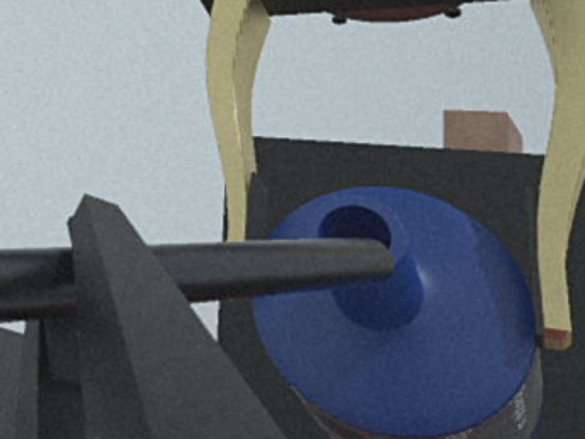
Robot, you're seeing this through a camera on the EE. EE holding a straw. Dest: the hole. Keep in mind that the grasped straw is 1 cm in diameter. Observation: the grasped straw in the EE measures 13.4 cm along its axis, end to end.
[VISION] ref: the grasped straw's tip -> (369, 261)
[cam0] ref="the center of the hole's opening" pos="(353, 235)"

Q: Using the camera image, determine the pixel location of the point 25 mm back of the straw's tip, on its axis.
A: (306, 265)
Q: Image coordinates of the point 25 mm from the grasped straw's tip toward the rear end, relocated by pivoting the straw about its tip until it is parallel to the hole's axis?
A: (347, 208)
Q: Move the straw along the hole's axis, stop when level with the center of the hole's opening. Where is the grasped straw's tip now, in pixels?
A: (371, 266)
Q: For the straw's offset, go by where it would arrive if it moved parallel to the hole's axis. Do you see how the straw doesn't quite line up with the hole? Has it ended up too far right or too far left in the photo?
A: It's ended up too far right.
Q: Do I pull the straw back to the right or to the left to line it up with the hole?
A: left
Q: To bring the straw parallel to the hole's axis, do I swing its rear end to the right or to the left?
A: right
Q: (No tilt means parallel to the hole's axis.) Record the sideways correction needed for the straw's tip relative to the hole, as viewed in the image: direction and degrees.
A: Left, 27°
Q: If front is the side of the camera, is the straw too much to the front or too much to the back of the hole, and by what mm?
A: Too much to the front, 8.0 mm.
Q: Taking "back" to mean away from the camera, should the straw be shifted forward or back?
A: back
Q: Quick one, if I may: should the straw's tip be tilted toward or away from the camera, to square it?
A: Toward
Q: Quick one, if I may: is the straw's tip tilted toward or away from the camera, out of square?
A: Away
